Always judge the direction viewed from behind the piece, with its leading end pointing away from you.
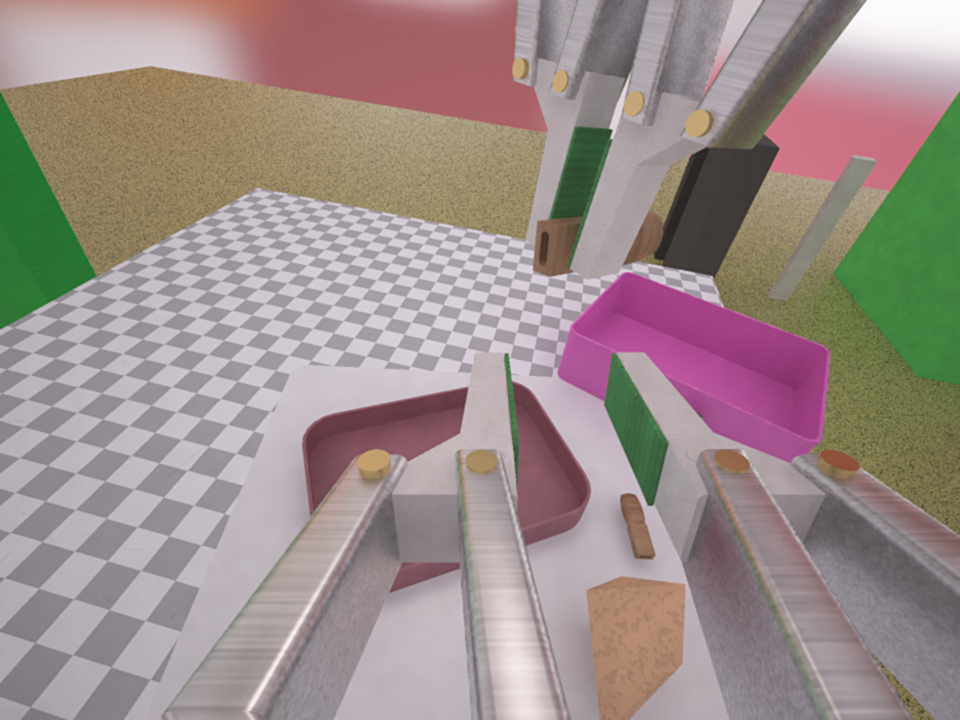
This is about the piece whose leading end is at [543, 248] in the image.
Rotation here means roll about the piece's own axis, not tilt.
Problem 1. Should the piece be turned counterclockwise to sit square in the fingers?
Yes
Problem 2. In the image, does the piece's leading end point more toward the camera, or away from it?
Toward
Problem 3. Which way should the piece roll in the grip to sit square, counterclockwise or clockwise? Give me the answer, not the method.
Counterclockwise
